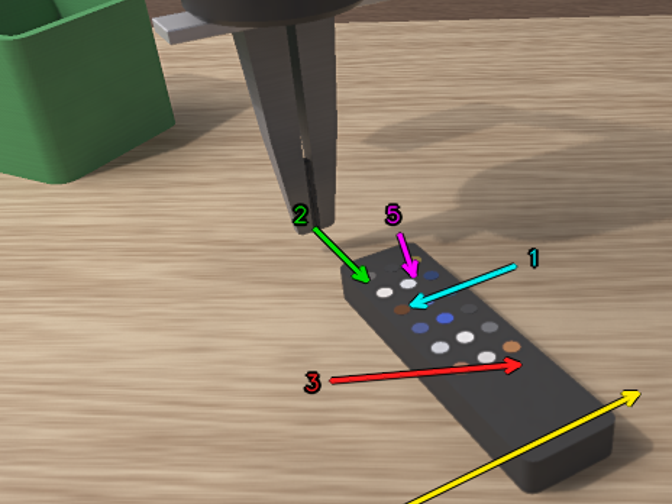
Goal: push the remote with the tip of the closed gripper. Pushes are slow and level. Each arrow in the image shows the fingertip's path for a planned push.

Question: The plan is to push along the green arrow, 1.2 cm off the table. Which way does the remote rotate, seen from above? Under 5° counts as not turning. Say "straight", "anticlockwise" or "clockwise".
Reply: straight
